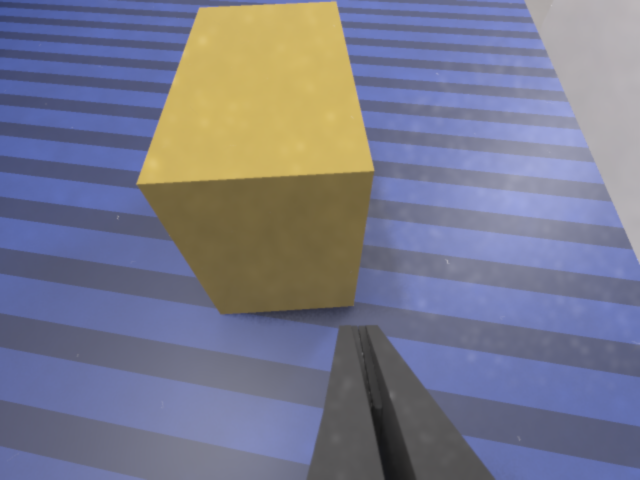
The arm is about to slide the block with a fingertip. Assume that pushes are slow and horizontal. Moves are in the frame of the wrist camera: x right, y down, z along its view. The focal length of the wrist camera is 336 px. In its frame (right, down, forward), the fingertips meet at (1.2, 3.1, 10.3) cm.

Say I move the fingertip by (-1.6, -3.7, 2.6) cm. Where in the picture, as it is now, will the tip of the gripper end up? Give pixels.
(308, 225)

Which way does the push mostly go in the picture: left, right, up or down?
up

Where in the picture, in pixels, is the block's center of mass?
(277, 159)

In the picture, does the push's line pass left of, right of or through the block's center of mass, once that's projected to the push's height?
Through it

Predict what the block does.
It slides along with almost no turn.
